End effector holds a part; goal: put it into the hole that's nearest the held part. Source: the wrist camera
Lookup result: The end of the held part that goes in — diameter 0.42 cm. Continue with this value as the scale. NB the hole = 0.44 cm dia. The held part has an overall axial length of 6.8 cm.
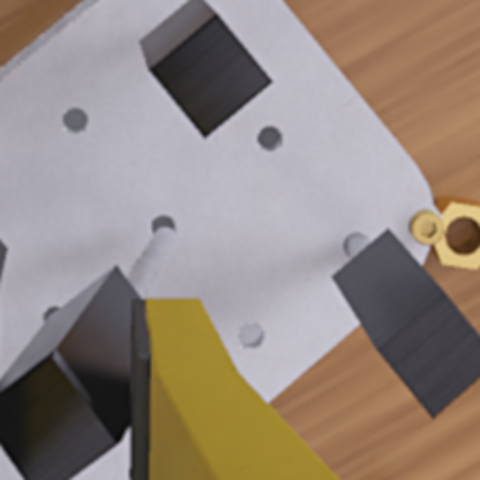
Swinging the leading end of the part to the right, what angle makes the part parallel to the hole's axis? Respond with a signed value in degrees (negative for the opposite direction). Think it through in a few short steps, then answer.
Leading end at [165, 239]
50 mm back along its center line: [89, 360]
If it were straight, that would be at [192, 363]
The difference has a component of 100.8 px to the left
At about 8.1 px/mm, that's 100.8 / 8.1 = 12.4 mm
Its back end leans asin(12.4 / 50) = 14° that way, so its leading end points to the right
Final answer: -14

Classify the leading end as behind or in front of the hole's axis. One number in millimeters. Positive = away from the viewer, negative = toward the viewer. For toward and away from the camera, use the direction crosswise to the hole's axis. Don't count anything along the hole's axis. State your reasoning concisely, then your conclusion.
Leading end at [165, 239], hole at [163, 228]
Gap along the axis ≈ 6.4 mm
Pushed straight in, it lands at [163, 228]
Its miss has a component of 0.0 px away from the viewer
Scale that way ≈ 5.85 px/mm
Offset = 0.0 / 5.85 = 0.0 mm
Final answer: 0.0

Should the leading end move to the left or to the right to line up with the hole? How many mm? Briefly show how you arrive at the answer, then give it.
Leading end at [165, 239], hole at [163, 228]
Gap along the axis ≈ 6.4 mm
Pushed straight in, it lands at [163, 228]
Its miss has a component of 0.0 px to the right
Scale that way ≈ 5.81 px/mm
Offset = 0.0 / 5.81 = 0.0 mm
Final answer: 0.0 mm
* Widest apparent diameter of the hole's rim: 26 px
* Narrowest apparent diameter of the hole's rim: 25 px
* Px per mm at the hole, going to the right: 5.8
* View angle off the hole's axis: 17°
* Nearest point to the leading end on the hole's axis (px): [165, 239]
